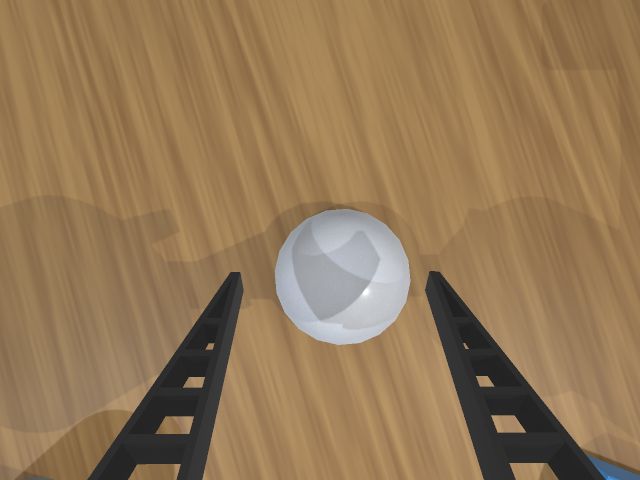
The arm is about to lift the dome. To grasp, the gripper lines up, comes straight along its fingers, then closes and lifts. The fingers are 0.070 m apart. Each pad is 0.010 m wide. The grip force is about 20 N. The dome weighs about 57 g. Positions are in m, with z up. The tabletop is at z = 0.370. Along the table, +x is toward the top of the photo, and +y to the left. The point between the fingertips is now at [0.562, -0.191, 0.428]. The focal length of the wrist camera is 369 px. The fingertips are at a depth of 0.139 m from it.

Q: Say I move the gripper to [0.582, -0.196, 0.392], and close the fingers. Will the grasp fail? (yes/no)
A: yes
